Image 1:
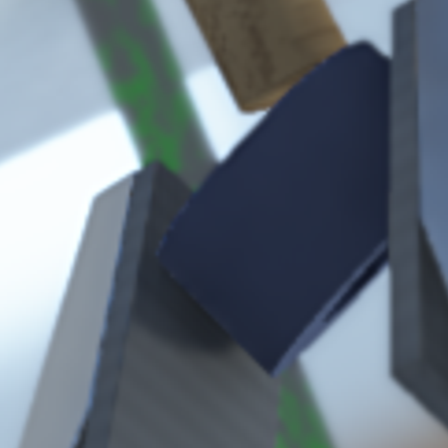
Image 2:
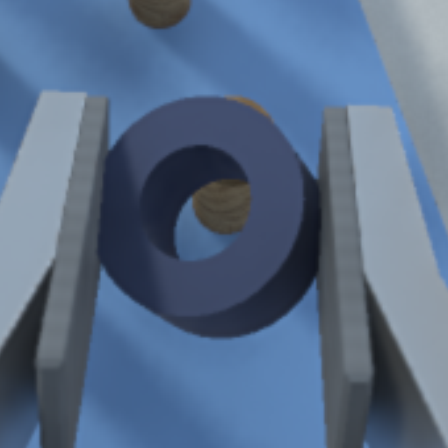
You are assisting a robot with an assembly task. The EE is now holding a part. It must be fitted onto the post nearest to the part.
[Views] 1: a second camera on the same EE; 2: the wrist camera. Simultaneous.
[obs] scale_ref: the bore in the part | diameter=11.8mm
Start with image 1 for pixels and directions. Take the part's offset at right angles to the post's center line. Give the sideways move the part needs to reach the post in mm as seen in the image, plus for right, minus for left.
+4.4 mm
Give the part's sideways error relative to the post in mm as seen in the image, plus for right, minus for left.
-4.4 mm
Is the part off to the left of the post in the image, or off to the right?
It's off to the left.
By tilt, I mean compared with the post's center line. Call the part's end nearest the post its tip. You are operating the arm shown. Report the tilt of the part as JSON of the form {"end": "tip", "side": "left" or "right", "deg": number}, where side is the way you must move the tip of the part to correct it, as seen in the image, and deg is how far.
{"end": "tip", "side": "right", "deg": 19}
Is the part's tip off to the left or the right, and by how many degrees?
The left, 19°
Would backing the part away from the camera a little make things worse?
No
